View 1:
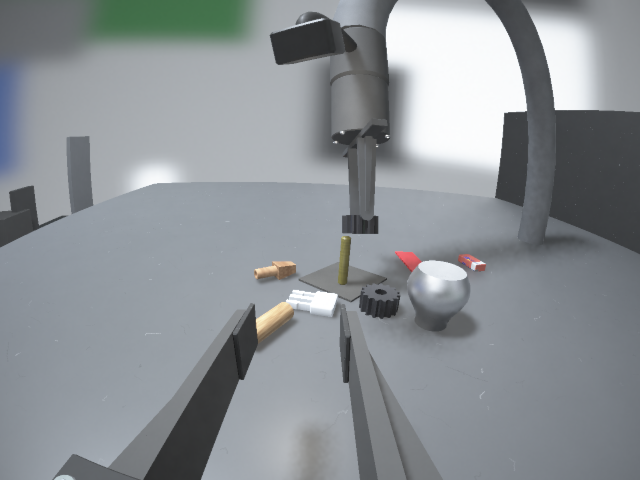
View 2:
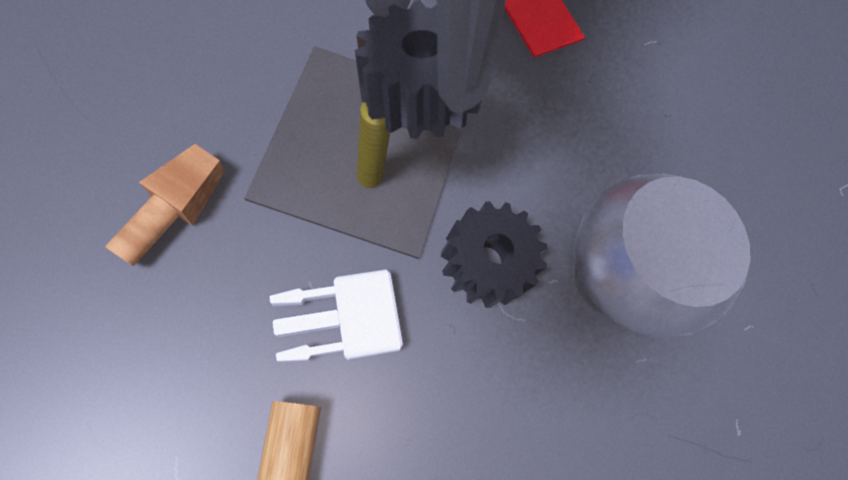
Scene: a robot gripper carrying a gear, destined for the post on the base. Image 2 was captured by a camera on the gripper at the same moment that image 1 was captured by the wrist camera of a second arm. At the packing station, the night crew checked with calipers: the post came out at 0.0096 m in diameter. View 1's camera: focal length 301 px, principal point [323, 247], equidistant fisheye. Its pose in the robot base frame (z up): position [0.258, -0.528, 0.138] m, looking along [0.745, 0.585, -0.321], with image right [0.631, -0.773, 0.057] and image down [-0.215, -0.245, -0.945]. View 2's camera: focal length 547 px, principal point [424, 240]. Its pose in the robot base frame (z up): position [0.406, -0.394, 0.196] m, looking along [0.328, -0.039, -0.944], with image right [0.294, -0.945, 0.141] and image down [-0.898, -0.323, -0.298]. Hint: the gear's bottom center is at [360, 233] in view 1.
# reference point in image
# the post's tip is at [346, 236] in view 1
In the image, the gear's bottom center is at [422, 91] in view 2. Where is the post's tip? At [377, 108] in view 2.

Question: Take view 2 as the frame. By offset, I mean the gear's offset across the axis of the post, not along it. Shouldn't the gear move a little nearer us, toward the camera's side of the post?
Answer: Yes
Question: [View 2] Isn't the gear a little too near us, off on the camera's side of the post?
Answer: No
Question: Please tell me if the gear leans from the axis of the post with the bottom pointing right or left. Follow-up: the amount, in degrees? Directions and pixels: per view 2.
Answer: right, 10°
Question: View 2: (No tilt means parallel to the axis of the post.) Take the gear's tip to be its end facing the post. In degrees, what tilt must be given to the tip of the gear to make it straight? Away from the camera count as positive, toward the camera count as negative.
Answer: +11°
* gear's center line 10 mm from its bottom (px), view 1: [360, 222]
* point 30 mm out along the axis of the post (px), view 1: [348, 206]
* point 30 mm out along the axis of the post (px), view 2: [385, 41]
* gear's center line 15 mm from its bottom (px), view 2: [422, 49]
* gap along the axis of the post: 5 mm
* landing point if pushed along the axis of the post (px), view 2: [420, 100]
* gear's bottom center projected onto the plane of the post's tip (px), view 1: [359, 238]
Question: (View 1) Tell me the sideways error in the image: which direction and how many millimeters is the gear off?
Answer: Right, 13 mm
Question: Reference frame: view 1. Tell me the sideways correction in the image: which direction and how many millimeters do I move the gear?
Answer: Left, 13 mm
